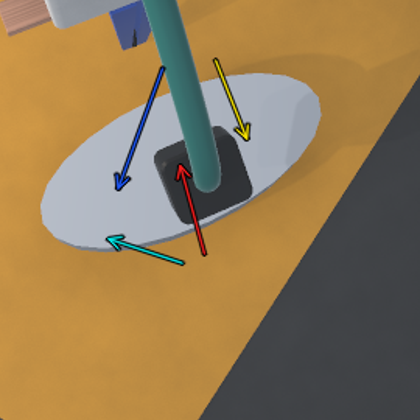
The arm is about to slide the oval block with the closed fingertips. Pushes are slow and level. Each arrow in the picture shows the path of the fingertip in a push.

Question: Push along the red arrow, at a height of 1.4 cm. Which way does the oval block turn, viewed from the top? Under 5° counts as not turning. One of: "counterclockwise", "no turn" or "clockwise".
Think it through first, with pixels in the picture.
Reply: The push goes from (204, 254) to (180, 165).
In the picture, it goes mostly up.
The center of mass is at (180, 164).
The push's line passes through the center of mass.
Pushing up, through the center of mass, slides it with almost no turn.
Answer: no turn
